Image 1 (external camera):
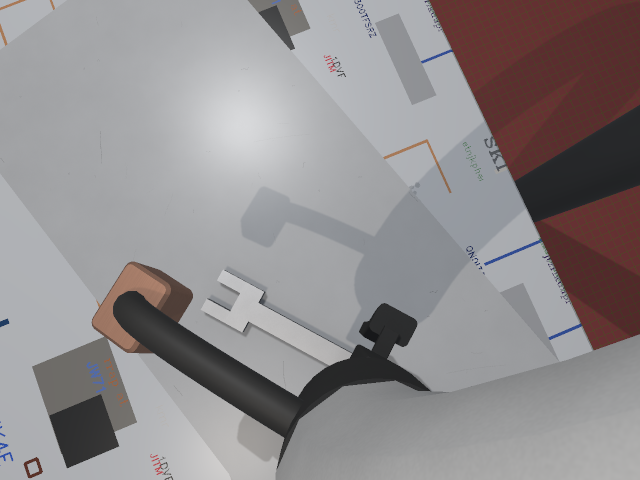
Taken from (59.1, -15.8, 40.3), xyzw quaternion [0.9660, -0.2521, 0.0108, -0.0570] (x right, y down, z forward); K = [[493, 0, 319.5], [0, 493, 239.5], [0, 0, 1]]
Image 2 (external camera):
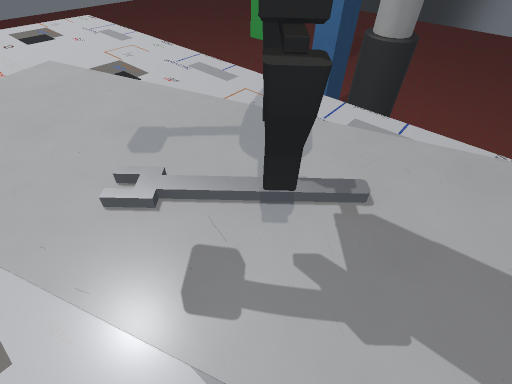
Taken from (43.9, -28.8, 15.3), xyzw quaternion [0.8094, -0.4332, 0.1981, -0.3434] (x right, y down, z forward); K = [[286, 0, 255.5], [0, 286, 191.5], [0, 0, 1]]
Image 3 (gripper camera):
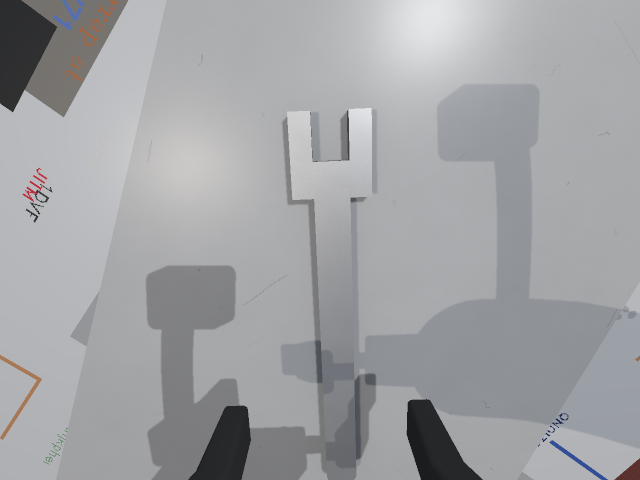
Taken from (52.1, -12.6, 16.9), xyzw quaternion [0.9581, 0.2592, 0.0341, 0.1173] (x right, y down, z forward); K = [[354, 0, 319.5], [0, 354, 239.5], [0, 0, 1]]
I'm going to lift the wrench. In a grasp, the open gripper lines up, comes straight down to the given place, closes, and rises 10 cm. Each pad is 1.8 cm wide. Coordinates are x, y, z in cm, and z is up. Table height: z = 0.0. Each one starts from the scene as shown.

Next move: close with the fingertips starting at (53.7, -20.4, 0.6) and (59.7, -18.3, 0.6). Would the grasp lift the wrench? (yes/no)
yes

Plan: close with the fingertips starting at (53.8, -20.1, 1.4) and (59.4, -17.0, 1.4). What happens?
The fingers miss it, and close on air.

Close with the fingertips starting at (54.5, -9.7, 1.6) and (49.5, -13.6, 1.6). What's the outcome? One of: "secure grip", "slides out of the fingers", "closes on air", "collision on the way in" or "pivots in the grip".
closes on air

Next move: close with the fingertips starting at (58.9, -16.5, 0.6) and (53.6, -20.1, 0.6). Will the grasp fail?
No.

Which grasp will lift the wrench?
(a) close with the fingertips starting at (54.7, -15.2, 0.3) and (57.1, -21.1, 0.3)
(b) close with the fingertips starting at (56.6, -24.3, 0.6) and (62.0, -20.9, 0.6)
(b)
